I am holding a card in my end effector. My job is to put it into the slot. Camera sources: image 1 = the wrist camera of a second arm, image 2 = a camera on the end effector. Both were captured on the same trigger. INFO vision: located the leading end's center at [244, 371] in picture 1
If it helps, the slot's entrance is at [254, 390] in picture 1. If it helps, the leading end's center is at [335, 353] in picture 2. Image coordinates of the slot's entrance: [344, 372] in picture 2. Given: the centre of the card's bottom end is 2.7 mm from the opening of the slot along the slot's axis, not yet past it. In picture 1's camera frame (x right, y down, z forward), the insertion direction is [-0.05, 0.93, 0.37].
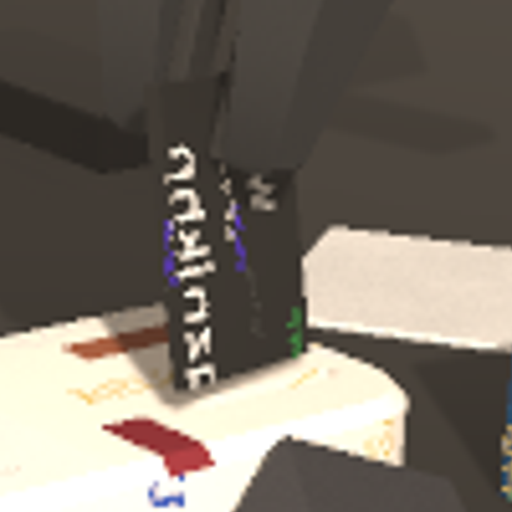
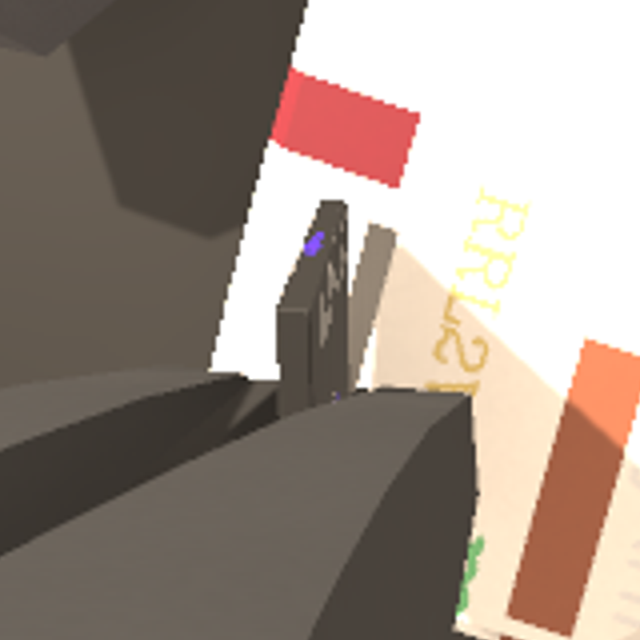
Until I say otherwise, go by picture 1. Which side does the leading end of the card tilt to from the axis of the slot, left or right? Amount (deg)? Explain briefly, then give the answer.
Leading end at [244, 371]
30 mm back along its center line: [217, 93]
If it were straight, that would be at [258, 99]
The difference has a component of 42.1 px left
At about 9.49 px/mm, that's 42.1 / 9.49 = 4.4 mm
Its rear end leans asin(4.4 / 30) = 8° that way, so its leading end points right
Final answer: Right, 8°

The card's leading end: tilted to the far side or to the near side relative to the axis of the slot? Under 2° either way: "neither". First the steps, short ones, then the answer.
If it were straight, the card would be seen about 71° from end-on
It's seen about 82° from end-on
Its rear end leans 82 - 71 = 11° to the far side, so its leading end points to the near side
Final answer: Near side

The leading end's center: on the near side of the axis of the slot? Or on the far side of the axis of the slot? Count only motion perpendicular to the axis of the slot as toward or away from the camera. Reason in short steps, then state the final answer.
Picture 1: leading end at [244, 371], slot at [254, 390]
Picture 2: leading end at [335, 353], slot at [344, 372]
Let g be the gap along the axis, d the offset away from picture 1's camera, and s the offset to the right in picture 1
s ≈ -1.2 mm
In picture 1 it looks 2.0 mm out along the axis: 0.94 g + 0.33 d = 2.0
In picture 2 it looks -1.6 mm across the axis (down is positive): 1.0 d - 0.1 s = -1.6
Solving: g = 2.7 mm, d = -1.7 mm
Final answer: Near side

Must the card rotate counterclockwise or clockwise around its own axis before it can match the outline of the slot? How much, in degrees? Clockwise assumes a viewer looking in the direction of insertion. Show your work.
Across its leading end, its midline runs from [236, 371] to [252, 371]
Matched to the slot, that would run from [237, 370] to [250, 371]
So it's rolled about 15° counterclockwise
Final answer: Clockwise, 15°
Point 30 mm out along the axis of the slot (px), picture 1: [268, 122]
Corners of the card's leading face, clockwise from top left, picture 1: [173, 391], [295, 352], [311, 352], [189, 391]
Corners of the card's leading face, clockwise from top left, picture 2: [320, 199], [347, 200], [353, 499], [327, 499]
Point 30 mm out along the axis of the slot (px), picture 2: [211, 471]
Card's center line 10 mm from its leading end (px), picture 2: [326, 392]
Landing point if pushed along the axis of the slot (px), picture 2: [345, 346]
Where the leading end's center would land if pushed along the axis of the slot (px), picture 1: [243, 394]

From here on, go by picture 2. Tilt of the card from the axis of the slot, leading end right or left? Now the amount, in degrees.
Left, 13°

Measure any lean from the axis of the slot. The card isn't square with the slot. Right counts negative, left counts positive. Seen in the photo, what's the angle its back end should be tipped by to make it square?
13°
